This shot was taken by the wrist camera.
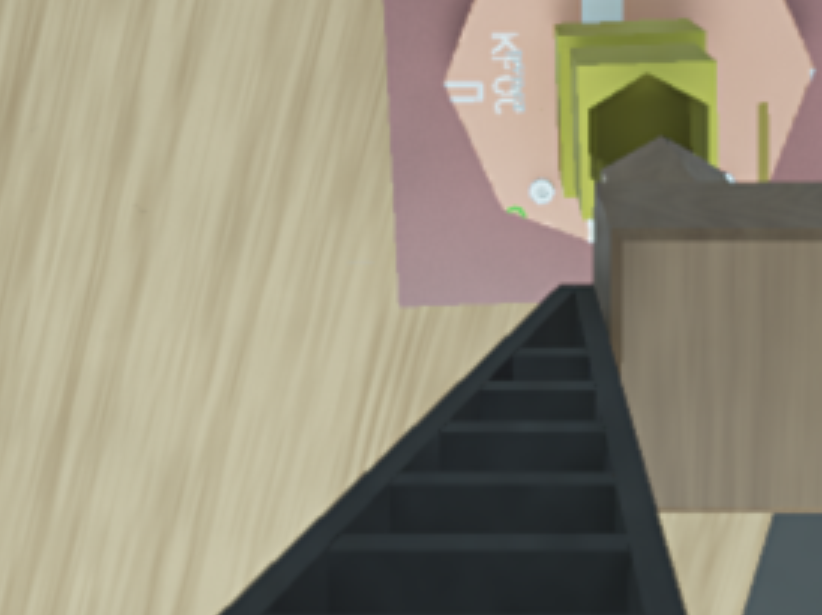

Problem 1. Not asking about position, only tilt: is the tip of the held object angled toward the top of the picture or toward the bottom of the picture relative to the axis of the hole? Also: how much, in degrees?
0°

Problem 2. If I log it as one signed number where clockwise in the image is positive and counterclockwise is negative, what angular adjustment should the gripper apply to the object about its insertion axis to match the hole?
-2°

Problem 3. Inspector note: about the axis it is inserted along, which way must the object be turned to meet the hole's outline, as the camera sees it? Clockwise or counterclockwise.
counterclockwise

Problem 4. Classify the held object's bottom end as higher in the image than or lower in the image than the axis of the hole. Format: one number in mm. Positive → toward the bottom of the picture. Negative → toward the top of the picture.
3.7

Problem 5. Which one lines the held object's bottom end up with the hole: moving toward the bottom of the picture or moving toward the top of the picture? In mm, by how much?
3.7 mm up

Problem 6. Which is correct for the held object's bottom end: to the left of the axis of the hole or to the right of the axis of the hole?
left
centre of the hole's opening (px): x=649, y=141
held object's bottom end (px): x=660, y=203
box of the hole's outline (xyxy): [587, 76, 710, 206]
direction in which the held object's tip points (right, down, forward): [-0.02, -0.15, 0.99]

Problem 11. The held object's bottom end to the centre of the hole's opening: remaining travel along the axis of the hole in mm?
Unclear from nearly end-on: probably 18 to 44 mm. A look from the side would help.
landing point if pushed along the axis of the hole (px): x=642, y=165
